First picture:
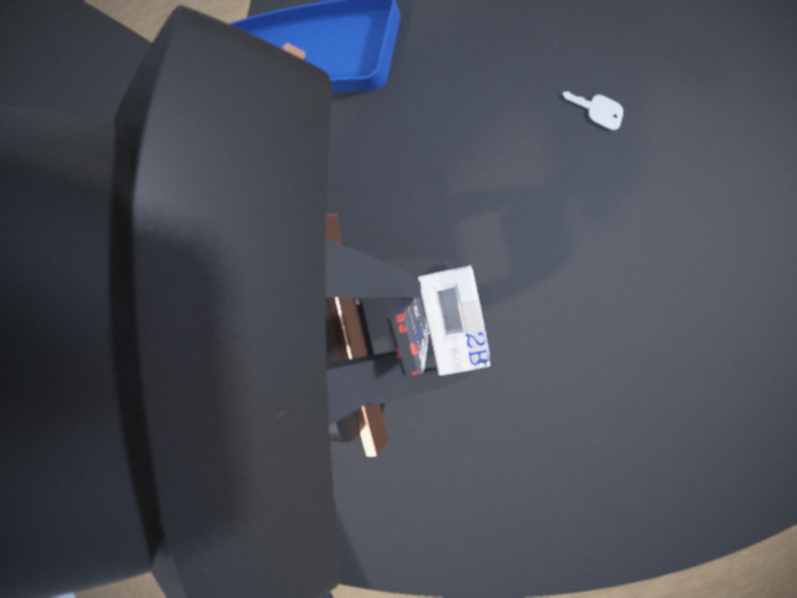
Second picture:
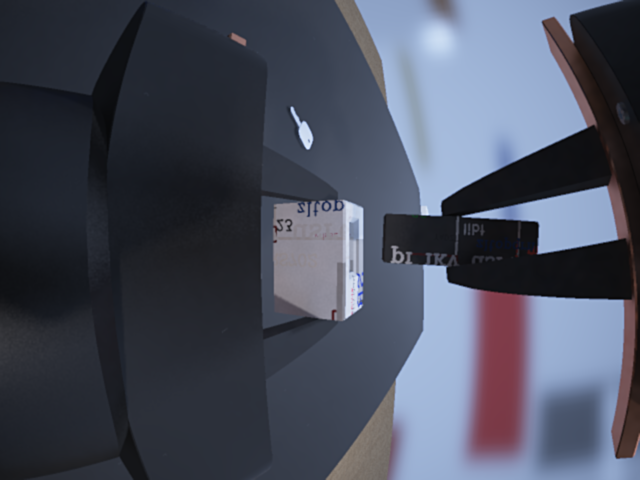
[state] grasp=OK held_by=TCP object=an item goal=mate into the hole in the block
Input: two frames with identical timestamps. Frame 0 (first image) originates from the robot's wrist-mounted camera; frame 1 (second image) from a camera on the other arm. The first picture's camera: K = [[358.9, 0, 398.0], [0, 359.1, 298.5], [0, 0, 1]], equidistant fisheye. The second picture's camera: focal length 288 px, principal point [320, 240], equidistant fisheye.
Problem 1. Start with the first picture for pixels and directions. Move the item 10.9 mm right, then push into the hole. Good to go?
Not yet. Tilt the item's back end 6° left, pivoting on its tip. Turn it 2° clockwise, as seen from its back end. Then make that move, and slide it straight in.
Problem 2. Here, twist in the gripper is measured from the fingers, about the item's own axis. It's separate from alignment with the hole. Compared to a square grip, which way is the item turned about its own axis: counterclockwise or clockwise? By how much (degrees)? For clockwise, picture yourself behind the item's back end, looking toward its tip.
counterclockwise, 14°
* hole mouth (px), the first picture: [449, 312]
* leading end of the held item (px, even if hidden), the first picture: [417, 312]
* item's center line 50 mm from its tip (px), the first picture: [405, 343]
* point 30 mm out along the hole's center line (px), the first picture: [441, 323]
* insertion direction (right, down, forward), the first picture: [0.22, -0.08, 0.97]
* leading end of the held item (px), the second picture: [383, 237]
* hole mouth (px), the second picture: [354, 247]
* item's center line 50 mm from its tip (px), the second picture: [529, 245]
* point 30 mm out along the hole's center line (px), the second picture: [434, 248]
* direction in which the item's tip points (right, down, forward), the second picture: [-0.94, -0.05, 0.33]
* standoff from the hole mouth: 13.6 mm
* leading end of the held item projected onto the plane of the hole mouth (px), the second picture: [344, 237]
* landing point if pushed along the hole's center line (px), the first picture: [423, 308]
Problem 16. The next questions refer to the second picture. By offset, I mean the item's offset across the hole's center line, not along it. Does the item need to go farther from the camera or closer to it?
Farther from the camera, by 10.4 mm.
